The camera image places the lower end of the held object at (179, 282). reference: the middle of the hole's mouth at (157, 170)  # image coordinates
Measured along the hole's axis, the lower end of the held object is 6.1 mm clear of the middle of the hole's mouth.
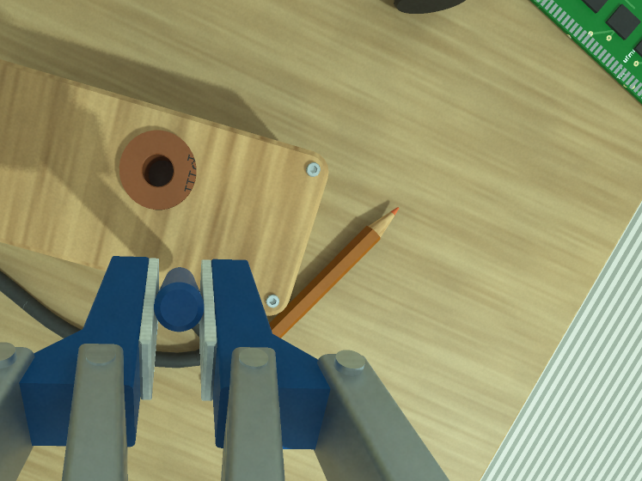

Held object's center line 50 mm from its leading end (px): (179, 299)
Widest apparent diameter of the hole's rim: 32 px
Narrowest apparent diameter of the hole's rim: 31 px
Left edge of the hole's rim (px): (142, 170)
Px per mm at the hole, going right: 3.3
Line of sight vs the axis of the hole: 7°
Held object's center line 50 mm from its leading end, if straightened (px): (167, 312)
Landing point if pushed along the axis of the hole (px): (180, 279)

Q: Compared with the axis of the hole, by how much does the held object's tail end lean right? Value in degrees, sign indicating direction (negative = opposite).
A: 3

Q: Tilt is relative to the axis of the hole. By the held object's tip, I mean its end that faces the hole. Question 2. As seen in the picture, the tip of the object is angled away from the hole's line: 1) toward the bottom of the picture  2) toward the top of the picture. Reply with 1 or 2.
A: 1

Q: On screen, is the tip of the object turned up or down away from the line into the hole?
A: down

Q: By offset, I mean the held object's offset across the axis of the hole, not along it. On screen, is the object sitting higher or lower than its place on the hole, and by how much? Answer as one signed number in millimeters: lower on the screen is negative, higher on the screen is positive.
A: -33.0 mm
